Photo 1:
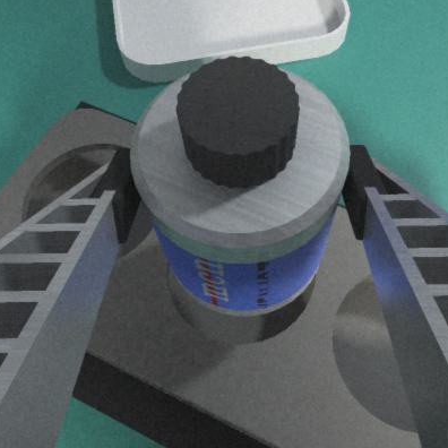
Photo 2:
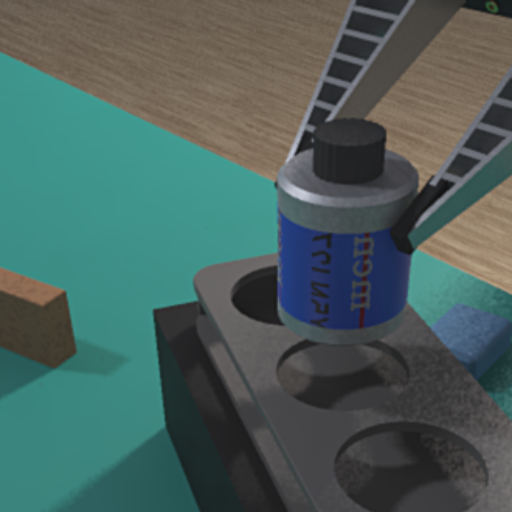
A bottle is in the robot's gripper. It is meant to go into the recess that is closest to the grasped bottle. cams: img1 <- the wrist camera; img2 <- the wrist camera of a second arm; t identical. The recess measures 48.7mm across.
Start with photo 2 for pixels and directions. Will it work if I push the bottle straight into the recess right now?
Yes. It's lined up and straight, so slide it straight in.
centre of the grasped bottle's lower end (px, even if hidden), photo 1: (245,240)
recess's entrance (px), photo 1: (241,267)
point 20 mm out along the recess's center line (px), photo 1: (239,244)
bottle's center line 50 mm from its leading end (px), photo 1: (240,146)
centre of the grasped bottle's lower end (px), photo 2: (341,314)
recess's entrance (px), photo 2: (342,370)
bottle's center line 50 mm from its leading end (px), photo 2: (347,177)
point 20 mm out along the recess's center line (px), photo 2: (344,323)
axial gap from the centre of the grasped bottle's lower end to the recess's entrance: 23 mm
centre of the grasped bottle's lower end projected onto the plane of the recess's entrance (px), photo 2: (338,368)
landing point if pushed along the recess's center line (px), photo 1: (246,267)
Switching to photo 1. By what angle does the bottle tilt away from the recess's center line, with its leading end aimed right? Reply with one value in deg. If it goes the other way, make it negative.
0
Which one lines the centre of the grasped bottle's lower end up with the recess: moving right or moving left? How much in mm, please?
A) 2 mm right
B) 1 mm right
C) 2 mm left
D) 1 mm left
C
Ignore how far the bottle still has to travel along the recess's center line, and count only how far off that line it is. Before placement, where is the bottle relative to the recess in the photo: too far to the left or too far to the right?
It's too far to the right.
